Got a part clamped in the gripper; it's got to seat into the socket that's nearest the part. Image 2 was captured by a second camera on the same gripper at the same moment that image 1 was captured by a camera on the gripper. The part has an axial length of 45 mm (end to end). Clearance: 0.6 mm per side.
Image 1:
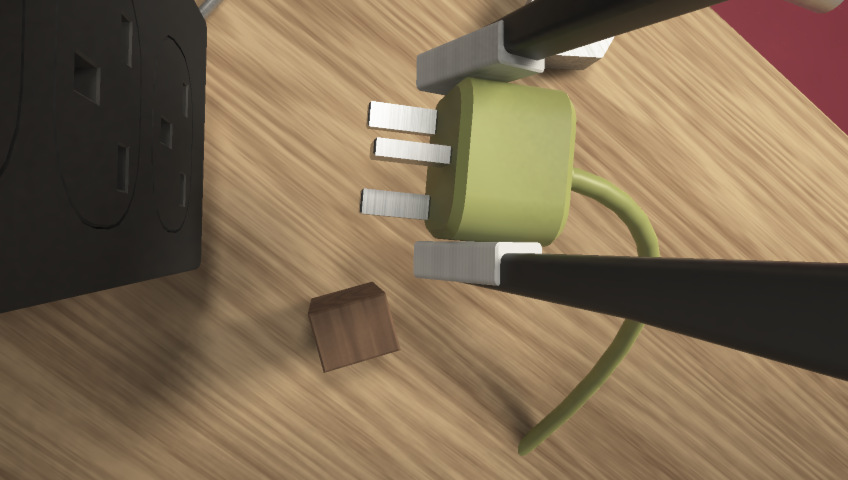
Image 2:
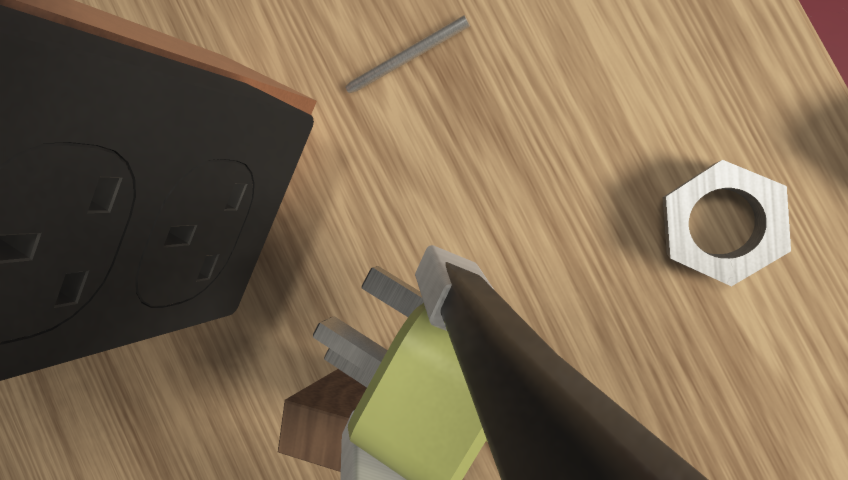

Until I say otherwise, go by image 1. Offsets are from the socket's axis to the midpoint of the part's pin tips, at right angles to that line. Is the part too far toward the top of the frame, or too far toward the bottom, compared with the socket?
Too far toward the bottom
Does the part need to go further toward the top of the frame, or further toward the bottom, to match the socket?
Further toward the top
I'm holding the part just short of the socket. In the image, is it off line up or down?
down
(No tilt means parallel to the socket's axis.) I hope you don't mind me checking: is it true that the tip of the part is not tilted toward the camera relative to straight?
No
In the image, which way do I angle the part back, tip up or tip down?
Tip down
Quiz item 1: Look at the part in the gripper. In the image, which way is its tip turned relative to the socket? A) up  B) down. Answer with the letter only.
A
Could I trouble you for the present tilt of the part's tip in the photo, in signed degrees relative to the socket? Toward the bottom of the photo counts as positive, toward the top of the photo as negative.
-4°
